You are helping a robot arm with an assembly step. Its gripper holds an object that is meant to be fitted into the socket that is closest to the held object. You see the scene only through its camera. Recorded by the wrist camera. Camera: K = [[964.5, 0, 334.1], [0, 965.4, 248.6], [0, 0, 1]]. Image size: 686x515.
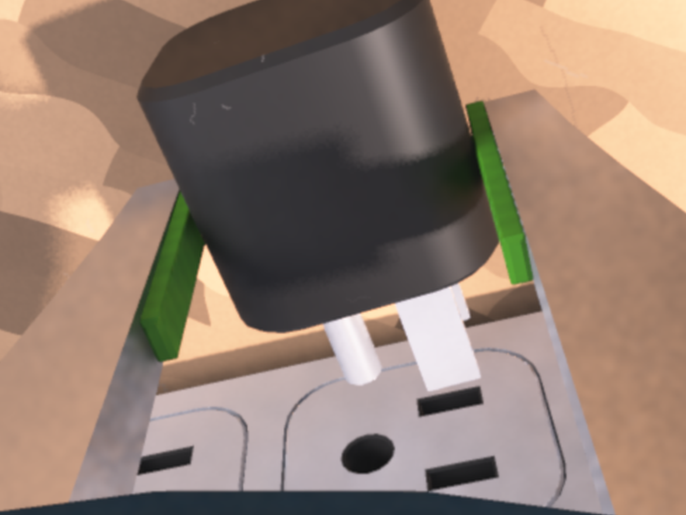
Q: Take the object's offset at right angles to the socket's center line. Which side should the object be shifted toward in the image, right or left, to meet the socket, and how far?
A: Left, 2 mm
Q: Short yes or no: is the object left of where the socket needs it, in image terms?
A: No
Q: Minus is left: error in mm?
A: 2 mm
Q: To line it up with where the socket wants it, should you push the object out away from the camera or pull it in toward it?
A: Pull in
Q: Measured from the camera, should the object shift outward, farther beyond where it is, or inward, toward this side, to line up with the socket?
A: Inward
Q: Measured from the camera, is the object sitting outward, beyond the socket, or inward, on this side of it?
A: Outward
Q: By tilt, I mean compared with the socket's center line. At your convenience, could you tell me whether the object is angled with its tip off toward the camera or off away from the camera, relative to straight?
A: Toward
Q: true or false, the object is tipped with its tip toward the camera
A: true
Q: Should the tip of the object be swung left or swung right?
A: It should be swung left.
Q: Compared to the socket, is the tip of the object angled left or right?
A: Right.
